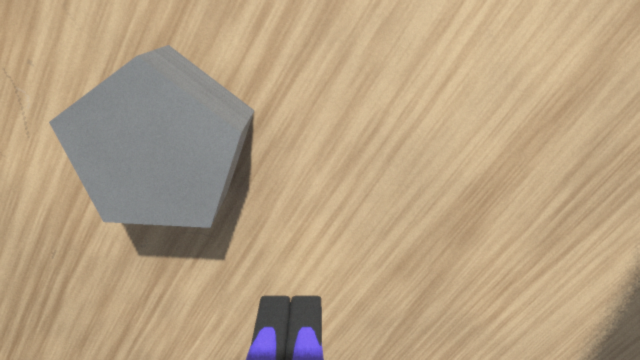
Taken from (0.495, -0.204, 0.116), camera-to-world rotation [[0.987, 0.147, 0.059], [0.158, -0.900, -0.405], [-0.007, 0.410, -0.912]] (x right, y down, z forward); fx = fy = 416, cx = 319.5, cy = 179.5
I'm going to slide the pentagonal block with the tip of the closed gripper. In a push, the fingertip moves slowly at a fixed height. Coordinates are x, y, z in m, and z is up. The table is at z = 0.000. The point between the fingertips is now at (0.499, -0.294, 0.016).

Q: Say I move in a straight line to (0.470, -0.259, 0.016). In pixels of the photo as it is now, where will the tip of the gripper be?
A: (198, 195)

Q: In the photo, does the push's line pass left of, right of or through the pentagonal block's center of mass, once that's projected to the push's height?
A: Through it

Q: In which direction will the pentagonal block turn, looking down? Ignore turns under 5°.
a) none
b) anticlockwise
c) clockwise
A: a
